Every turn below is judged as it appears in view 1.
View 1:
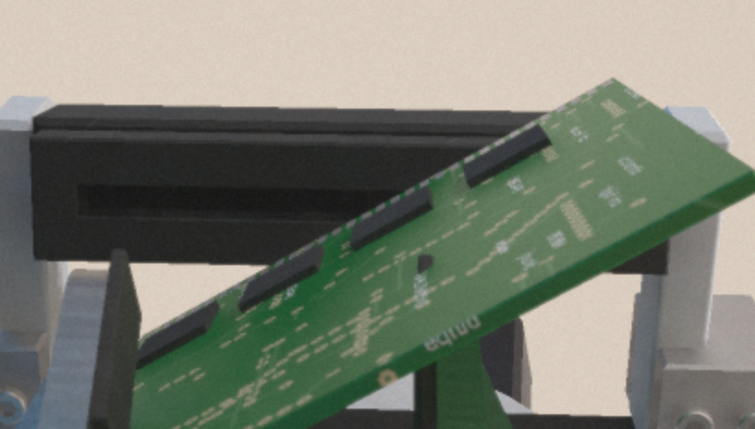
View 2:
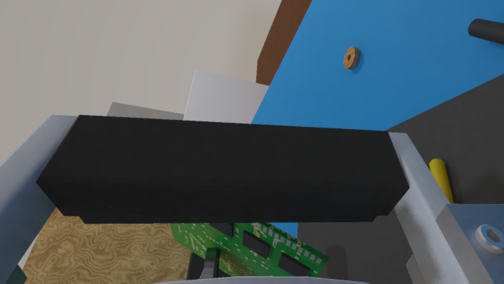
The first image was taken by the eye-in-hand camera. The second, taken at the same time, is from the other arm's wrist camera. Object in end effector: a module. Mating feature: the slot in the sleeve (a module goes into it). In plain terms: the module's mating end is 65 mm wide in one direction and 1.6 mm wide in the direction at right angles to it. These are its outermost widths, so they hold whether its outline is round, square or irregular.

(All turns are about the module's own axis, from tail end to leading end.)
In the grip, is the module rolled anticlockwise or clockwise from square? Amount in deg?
anticlockwise, 30.4°
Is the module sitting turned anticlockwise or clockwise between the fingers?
anticlockwise
